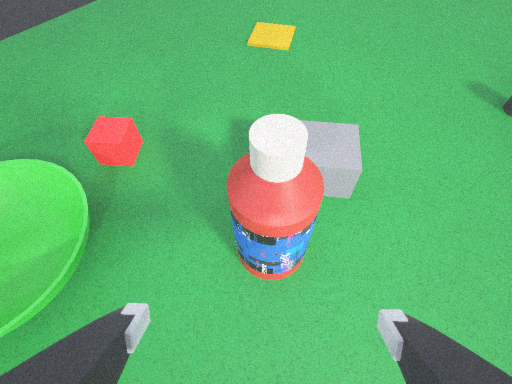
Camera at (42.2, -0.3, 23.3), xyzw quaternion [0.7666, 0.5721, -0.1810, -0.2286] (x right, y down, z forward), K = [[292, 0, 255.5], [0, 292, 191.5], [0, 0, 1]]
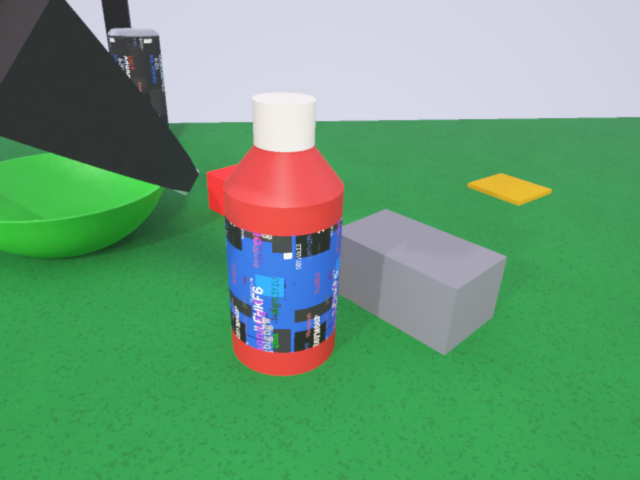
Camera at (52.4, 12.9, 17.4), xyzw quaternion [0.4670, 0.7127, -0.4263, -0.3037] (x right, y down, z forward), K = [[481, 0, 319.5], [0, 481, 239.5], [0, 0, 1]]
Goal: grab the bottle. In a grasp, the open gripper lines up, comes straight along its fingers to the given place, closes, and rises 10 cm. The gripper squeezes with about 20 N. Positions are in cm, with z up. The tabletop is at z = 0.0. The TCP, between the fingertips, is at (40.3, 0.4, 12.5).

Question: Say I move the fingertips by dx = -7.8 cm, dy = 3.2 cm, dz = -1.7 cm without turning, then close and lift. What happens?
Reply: It's held firmly, and lifts cleanly.

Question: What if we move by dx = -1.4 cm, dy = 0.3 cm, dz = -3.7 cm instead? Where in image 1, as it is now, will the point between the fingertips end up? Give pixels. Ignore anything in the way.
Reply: (259, 300)

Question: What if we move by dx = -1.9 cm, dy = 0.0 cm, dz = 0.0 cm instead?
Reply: (247, 263)

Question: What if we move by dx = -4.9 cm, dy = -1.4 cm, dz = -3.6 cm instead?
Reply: (209, 243)
